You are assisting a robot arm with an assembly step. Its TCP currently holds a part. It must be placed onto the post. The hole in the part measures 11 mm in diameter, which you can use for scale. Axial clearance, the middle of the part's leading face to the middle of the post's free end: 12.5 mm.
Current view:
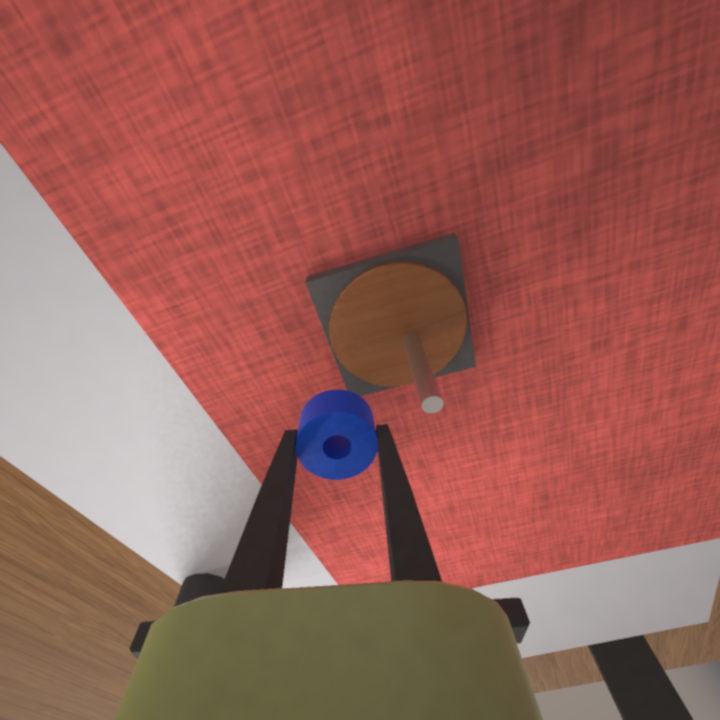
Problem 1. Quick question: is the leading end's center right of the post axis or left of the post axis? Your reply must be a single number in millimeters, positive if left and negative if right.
42.4

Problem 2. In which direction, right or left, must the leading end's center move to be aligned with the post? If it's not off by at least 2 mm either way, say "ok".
Right

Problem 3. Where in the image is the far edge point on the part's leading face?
(343, 450)

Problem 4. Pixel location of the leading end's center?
(336, 421)

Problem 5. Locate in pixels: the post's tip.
(432, 404)

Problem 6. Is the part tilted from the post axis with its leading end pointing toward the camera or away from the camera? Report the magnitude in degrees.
9° away

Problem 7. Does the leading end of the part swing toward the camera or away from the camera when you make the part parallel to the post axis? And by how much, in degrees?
9° toward

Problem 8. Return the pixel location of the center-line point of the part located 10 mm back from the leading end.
(337, 435)

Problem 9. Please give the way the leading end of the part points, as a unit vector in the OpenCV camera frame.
[-0.06, -0.39, 0.92]

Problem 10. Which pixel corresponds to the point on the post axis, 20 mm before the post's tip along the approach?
(442, 436)

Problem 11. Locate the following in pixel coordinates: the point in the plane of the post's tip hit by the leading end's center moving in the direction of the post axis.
(337, 402)

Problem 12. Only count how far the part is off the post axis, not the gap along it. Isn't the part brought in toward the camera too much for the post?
Yes

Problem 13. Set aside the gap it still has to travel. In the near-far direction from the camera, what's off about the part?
It's too near the camera.

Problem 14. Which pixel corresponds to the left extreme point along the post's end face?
(421, 406)
